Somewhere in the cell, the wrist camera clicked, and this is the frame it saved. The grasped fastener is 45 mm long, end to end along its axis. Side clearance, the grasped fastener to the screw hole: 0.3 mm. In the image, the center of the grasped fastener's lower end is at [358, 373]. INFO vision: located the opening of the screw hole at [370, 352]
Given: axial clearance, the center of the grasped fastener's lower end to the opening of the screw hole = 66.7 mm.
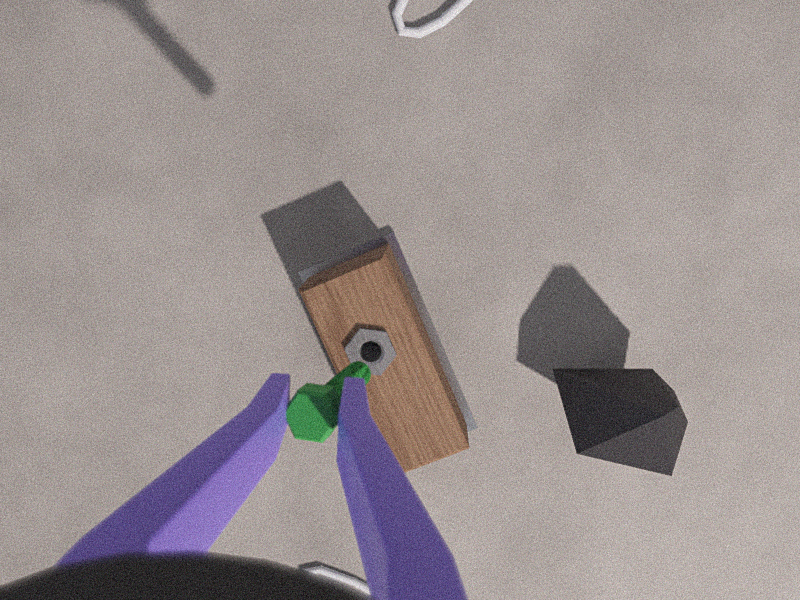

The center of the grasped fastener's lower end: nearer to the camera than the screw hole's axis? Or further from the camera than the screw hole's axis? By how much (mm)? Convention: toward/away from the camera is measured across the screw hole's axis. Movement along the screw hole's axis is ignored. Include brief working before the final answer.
Tip at [358, 373], screw hole at [370, 352]
Gap along the axis ≈ 66.7 mm
Pushed straight in, it lands at [375, 322]
Its miss has a component of 30.8 px nearer to the camera
Scale that way ≈ 2.48 px/mm
Offset = 30.8 / 2.48 = 12.4 mm
Answer: 12.4 mm nearer
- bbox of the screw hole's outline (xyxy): [359, 341, 381, 363]
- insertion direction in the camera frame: [0.04, -0.20, 0.98]
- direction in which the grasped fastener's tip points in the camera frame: [0.21, -0.14, 0.97]
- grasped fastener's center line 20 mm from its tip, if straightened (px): [351, 395]
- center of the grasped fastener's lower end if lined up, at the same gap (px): [352, 412]
